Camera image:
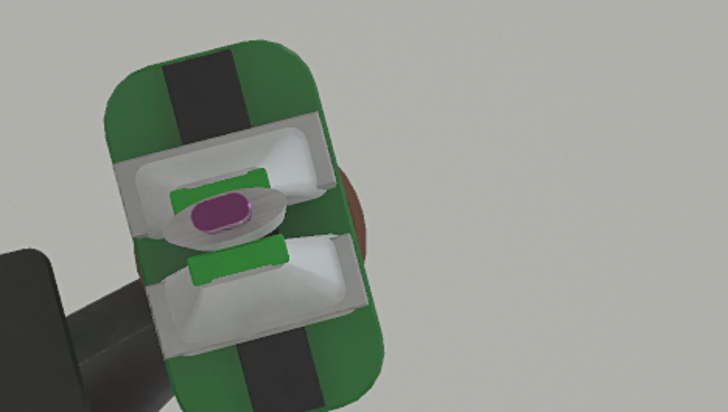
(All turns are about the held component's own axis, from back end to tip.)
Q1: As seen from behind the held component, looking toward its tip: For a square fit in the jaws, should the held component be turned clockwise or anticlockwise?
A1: Anticlockwise
